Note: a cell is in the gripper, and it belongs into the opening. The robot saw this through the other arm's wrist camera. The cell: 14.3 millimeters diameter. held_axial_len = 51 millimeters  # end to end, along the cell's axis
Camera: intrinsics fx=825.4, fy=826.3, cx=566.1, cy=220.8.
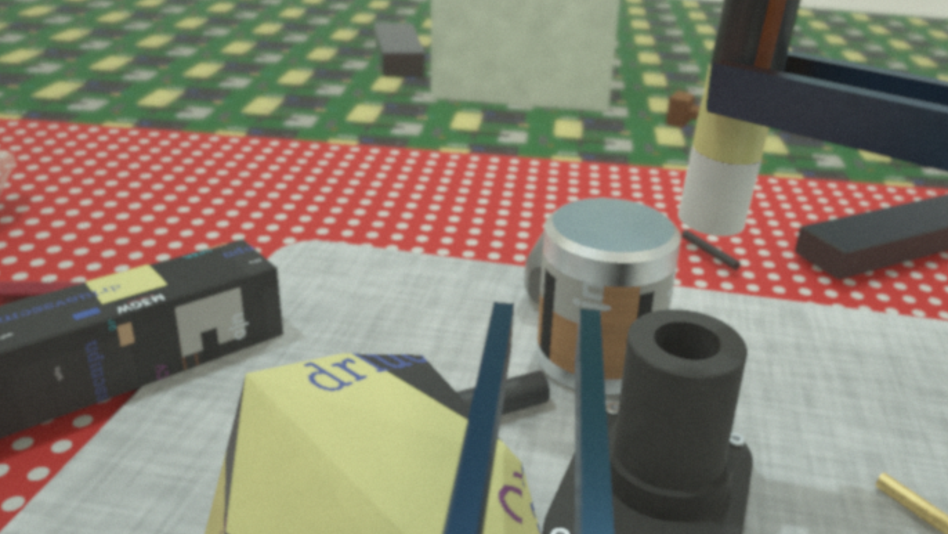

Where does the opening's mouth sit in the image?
[687, 340]

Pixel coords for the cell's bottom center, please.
[710, 221]

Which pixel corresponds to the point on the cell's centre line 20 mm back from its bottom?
[730, 134]

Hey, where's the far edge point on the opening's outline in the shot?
[690, 322]

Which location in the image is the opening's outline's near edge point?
[684, 359]

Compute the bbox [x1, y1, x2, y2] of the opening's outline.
[653, 321, 721, 360]

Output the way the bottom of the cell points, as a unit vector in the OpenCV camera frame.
[-0.12, 0.88, 0.46]

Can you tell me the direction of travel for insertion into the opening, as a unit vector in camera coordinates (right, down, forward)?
[-0.07, 0.90, 0.43]

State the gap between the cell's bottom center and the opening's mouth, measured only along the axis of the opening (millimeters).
29.5

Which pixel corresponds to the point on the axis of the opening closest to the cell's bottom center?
[706, 224]

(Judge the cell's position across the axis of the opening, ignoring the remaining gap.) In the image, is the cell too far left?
No

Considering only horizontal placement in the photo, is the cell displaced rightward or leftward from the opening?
It's displaced rightward.
